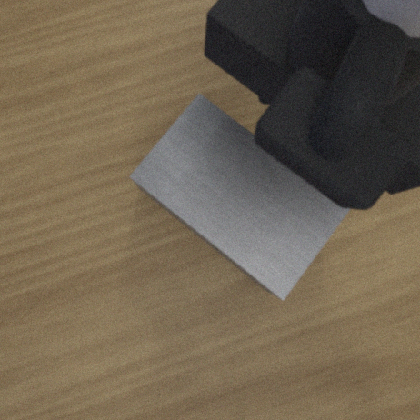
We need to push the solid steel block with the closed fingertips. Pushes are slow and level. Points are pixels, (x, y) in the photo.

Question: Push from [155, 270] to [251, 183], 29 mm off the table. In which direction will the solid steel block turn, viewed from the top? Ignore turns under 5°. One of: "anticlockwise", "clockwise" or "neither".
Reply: neither
